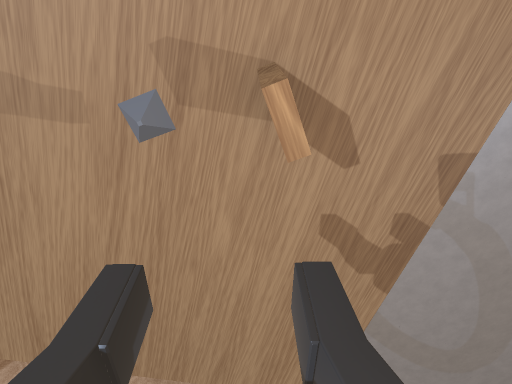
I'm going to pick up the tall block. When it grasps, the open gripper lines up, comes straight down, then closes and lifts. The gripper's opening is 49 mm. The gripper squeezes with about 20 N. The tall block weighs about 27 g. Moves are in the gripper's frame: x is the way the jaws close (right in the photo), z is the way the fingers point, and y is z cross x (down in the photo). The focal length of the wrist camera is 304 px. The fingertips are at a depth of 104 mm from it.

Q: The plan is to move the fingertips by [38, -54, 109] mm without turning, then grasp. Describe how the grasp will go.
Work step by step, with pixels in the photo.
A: Open fingertips: [255, 75] and [340, 75]
Their height above the table: 48 mm
Way in: clear.
The fingers overlap it by 34 mm from their tips.
Width at the pads: 21 mm
Once gripped, the pads press on it head-on.
Weight: about 27 g
Center of mass: [280, 105], 16 mm horizontally from the middle of where it's gripped
The pads can hold that.
Answer: It's held firmly, and lifts cleanly.

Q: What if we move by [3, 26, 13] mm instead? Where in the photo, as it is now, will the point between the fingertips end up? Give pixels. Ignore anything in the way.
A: [233, 308]
